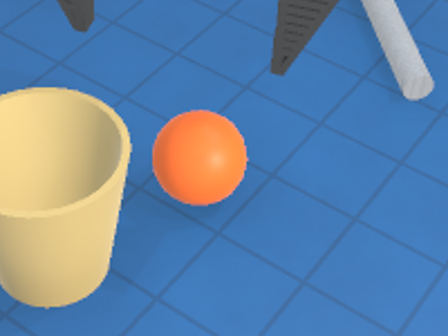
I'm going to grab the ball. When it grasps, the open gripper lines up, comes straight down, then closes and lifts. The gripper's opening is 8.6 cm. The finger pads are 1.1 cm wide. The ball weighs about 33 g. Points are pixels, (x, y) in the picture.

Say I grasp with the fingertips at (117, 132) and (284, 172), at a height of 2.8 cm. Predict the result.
It's held firmly, and lifts cleanly.
